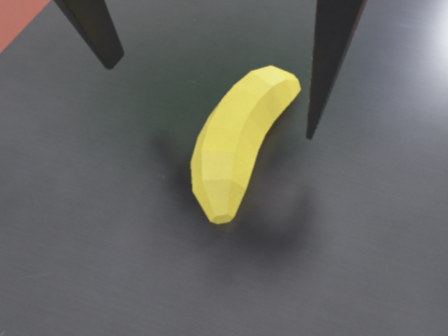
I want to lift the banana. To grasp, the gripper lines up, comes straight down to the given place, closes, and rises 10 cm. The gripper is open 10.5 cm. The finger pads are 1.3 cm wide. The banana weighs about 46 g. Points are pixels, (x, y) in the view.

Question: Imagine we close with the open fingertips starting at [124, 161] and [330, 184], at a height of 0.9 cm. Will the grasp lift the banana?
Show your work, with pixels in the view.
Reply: Way in: clear.
The fingers overlap it by 1.9 cm from their tips.
Width at the pads: 3.0 cm
Once gripped, the pads press on it head-on.
Weight: about 46 g
Center of mass: [242, 128], 2.5 cm horizontally from the middle of where it's gripped
The pads can hold that.
Answer: Yes.
